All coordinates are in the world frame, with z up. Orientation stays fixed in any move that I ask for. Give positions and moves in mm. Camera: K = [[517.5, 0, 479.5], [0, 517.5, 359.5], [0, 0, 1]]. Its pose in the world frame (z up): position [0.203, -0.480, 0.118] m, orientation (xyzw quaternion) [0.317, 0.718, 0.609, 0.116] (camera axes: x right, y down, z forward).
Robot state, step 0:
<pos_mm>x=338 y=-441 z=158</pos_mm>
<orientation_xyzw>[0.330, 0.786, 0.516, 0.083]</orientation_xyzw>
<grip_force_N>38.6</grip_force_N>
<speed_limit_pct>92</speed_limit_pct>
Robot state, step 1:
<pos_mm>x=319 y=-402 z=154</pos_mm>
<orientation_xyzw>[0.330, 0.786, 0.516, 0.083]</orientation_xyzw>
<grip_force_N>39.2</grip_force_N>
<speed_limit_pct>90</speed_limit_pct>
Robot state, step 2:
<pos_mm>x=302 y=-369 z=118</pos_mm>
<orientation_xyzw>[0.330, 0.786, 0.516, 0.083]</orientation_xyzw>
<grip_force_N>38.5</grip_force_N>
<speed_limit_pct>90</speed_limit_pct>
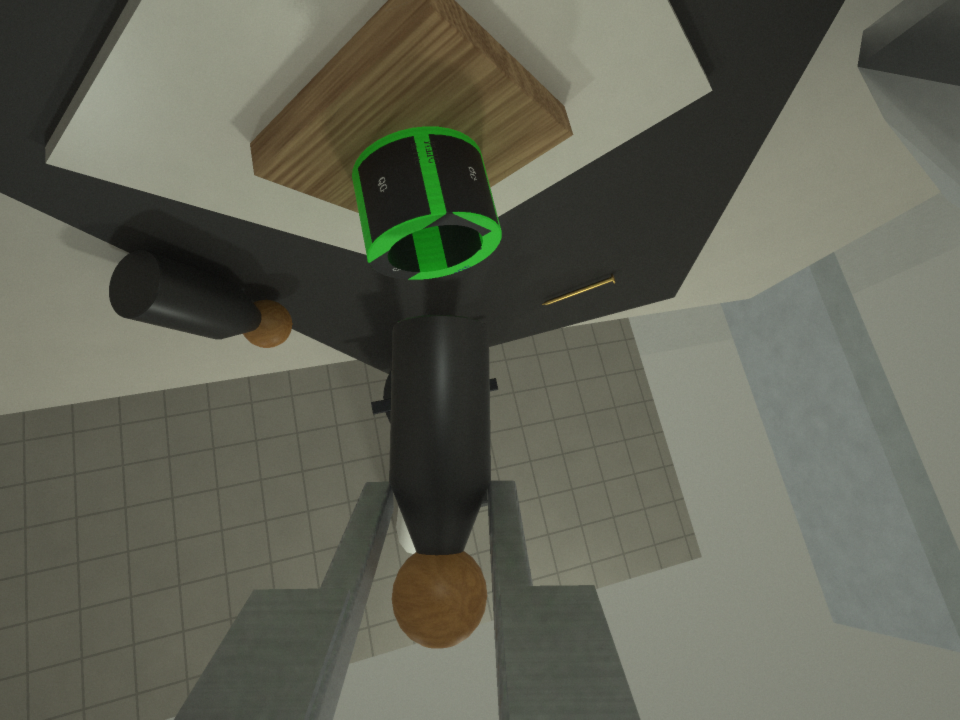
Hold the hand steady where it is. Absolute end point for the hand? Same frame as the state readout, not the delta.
x=302 y=-369 z=118
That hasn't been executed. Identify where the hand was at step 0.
x=338 y=-441 z=158
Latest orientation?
[0.330, 0.786, 0.516, 0.083]
